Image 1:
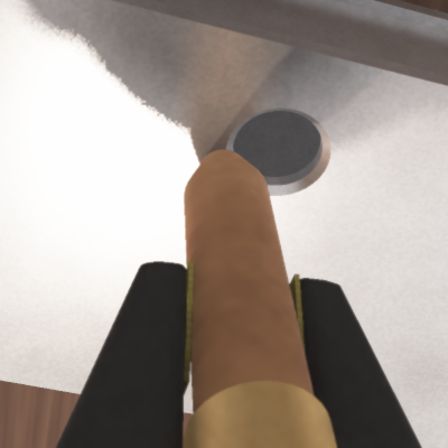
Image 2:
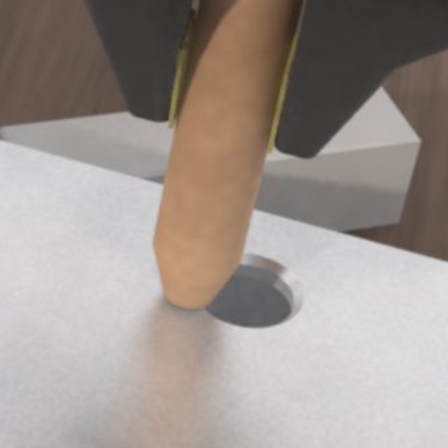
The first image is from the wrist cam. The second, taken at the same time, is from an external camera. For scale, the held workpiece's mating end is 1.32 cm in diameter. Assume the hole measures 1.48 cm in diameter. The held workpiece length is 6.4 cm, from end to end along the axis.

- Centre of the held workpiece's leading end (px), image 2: (187, 293)
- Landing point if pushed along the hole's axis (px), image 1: (222, 167)
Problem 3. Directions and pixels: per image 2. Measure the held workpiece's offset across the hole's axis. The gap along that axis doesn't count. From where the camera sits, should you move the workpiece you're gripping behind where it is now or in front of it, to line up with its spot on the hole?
Behind
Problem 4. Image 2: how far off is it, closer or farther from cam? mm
closer, 3.9 mm
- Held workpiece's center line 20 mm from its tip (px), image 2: (212, 178)
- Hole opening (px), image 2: (247, 289)
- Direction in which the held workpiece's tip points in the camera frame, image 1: [-0.09, -0.37, 0.93]
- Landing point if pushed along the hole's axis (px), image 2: (187, 296)
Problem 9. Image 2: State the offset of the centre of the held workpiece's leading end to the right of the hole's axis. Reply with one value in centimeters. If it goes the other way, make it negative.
-0.87
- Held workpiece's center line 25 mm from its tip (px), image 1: (235, 265)
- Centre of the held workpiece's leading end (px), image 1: (222, 169)
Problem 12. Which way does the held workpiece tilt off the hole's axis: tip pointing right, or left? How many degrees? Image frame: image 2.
2.3° left
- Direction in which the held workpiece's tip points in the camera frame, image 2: [-0.15, 0.72, 0.68]
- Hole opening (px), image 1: (278, 153)
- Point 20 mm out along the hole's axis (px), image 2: (268, 181)
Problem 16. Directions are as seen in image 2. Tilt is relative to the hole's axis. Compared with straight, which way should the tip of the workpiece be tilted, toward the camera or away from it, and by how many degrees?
Away from the camera, 5.1°
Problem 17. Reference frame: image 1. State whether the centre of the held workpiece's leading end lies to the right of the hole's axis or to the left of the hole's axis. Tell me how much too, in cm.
0.93 cm left
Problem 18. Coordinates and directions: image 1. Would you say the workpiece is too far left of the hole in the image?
Yes
